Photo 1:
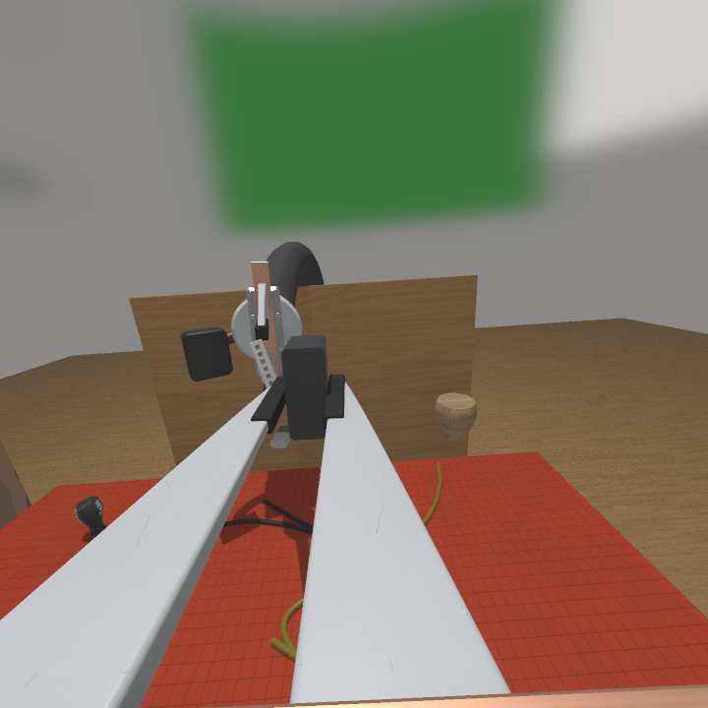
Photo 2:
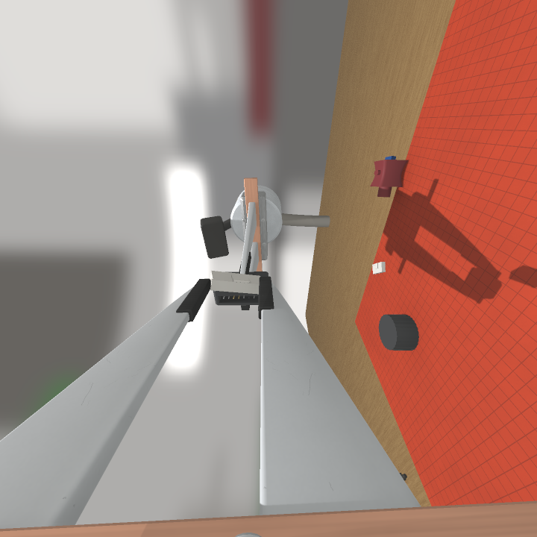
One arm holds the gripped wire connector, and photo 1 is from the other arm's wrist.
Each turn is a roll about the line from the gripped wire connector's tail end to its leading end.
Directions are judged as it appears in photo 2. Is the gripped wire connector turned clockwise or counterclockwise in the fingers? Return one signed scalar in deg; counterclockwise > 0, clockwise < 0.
-15

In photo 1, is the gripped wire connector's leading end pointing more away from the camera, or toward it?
toward

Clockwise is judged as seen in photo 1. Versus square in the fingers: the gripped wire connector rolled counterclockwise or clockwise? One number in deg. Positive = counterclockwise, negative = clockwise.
15

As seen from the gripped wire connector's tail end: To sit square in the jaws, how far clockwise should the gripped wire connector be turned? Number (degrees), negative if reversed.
-15
